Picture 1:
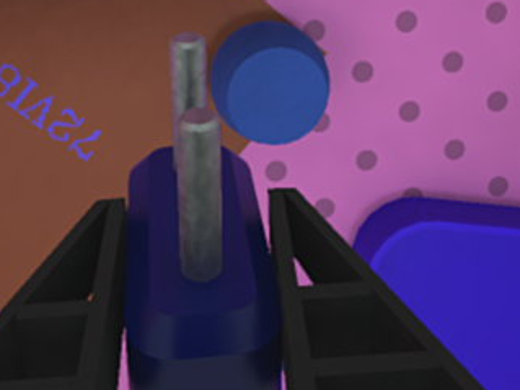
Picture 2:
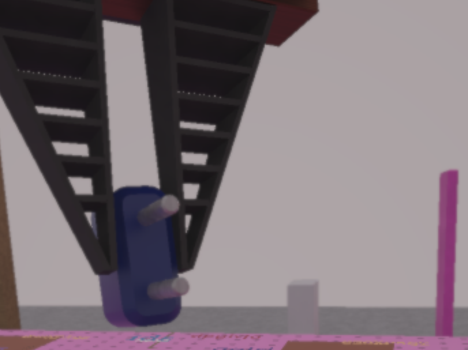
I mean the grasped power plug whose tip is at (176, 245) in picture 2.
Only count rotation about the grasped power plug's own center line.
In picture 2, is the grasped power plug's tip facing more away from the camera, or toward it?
toward
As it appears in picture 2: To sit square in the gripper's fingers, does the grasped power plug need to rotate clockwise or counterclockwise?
clockwise
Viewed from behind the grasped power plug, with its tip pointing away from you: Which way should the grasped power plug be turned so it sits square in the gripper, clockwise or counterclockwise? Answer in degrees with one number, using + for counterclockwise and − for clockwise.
4
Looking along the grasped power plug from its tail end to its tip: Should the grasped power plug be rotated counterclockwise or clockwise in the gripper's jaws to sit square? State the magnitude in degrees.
4 deg counterclockwise
